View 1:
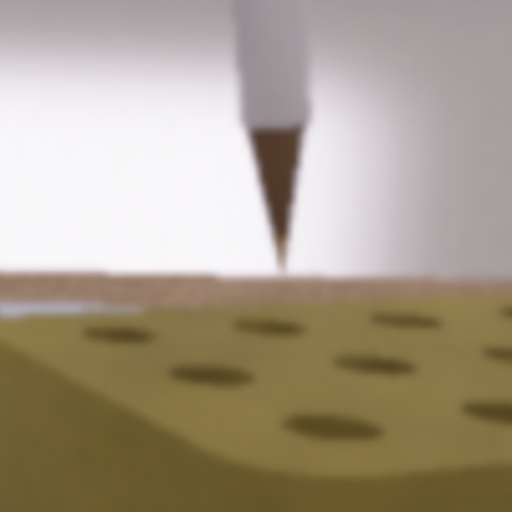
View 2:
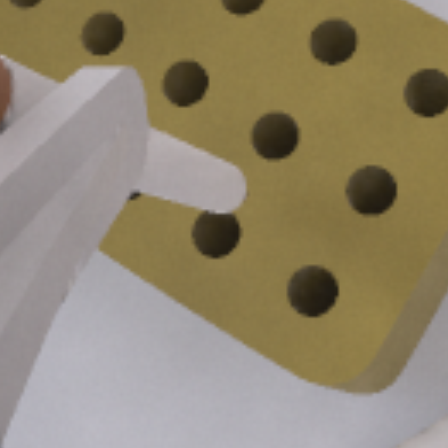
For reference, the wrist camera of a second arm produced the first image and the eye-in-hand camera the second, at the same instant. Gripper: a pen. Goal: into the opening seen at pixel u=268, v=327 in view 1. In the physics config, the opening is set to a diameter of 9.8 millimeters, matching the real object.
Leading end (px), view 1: (282, 270)
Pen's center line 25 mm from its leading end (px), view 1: (272, 66)
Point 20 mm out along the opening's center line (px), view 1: (279, 175)
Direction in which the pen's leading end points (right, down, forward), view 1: [0.06, 1.00, 0.07]
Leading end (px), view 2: (246, 196)
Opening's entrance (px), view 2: (216, 232)
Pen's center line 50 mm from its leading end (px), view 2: (161, 165)
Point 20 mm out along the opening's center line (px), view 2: (186, 211)
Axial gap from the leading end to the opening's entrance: 9 mm
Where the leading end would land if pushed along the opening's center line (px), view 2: (257, 206)
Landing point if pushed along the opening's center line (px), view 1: (277, 342)
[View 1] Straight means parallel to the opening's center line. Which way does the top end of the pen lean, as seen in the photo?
Left
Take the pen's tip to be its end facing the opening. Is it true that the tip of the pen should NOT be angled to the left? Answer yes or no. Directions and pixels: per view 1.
no
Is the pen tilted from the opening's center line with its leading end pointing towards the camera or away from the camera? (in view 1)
Towards
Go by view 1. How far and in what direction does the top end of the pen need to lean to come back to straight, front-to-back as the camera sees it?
3° toward the camera
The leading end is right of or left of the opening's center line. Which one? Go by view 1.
Right
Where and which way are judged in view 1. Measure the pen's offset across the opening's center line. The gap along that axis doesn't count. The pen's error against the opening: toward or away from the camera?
Toward
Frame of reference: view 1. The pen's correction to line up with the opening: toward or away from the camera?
Away
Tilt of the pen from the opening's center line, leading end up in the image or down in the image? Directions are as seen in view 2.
Up
